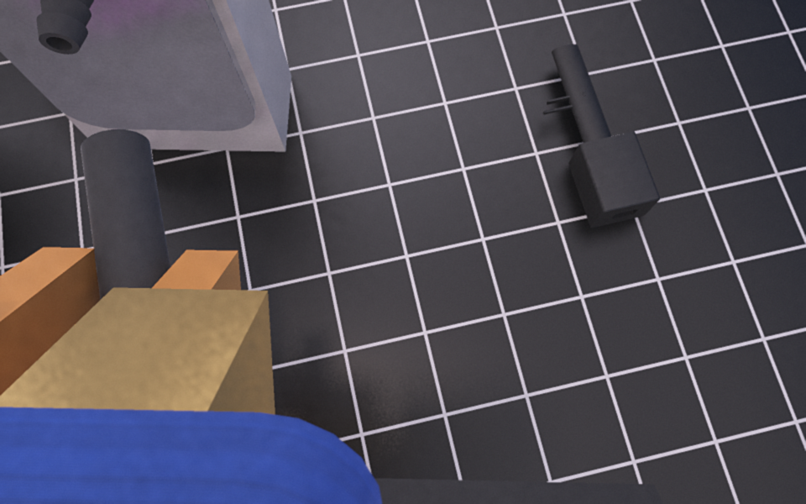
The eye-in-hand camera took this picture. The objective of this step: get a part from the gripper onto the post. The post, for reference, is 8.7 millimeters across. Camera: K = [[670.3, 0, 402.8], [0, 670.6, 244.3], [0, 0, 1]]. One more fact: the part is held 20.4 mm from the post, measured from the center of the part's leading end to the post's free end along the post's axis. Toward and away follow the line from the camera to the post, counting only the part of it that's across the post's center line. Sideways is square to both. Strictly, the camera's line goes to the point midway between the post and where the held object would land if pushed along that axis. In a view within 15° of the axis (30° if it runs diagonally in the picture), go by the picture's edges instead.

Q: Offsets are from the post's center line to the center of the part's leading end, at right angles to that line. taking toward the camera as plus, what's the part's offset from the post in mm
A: +6.6 mm
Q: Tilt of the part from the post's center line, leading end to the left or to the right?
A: left
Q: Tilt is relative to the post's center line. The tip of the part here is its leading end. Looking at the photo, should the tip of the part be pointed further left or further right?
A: It should be pointed further right.
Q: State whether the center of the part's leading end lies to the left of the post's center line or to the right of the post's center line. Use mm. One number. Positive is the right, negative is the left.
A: 11.9
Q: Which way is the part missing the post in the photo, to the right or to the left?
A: It's missing it to the right.
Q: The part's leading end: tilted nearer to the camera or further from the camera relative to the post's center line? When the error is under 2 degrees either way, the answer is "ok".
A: further
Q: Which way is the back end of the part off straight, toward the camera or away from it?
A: Toward the camera, by 9°.
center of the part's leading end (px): (115,145)
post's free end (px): (59,43)
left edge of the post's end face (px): (38,38)
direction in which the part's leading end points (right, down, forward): [-0.26, -0.92, 0.31]
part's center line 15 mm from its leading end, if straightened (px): (102,226)
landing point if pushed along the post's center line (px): (132,44)
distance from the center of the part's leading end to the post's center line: 13.6 mm
